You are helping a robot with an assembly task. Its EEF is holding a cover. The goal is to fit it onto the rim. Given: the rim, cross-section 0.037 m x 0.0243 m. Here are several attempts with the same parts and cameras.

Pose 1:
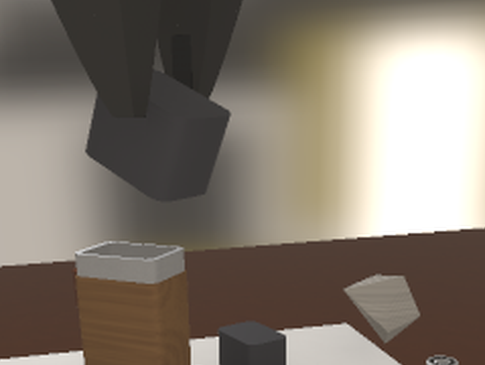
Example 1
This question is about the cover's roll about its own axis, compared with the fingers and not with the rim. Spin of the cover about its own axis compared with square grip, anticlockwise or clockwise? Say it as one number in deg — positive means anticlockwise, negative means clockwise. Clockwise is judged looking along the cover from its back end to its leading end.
-10

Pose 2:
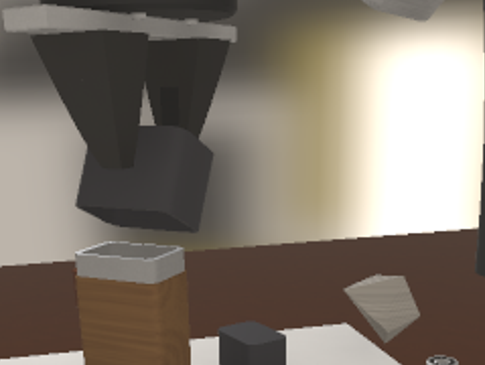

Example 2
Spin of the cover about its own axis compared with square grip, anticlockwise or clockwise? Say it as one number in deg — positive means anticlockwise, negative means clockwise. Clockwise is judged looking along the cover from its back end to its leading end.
0

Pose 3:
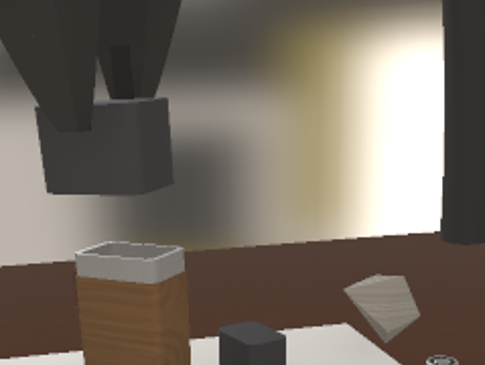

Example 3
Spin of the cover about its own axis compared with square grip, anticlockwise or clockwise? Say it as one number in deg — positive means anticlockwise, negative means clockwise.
0

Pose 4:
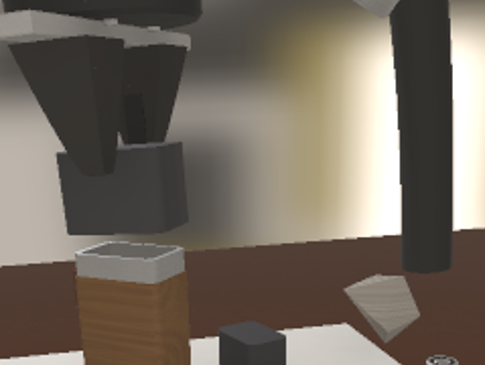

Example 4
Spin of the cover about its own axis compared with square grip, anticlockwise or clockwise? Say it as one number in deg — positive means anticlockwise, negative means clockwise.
0

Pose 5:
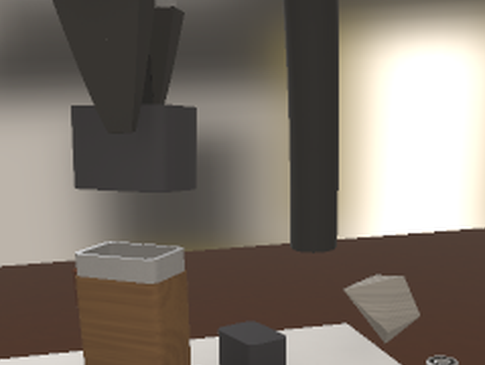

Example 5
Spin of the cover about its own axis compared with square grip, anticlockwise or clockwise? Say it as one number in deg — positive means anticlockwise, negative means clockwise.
-22

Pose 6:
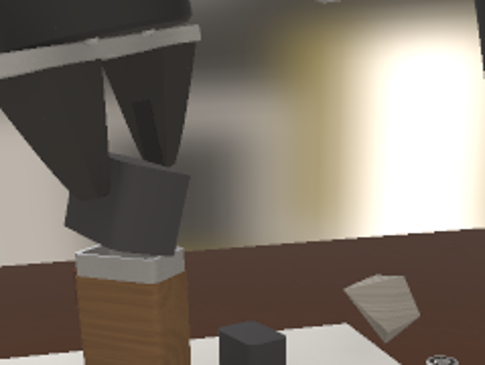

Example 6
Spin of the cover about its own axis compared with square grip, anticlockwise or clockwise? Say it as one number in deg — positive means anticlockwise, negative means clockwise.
-28

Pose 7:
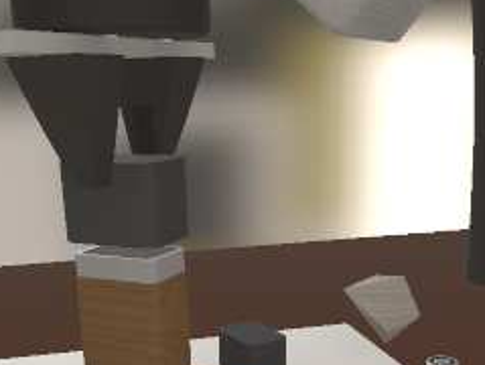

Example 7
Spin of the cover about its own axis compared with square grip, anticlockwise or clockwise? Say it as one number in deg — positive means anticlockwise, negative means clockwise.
0
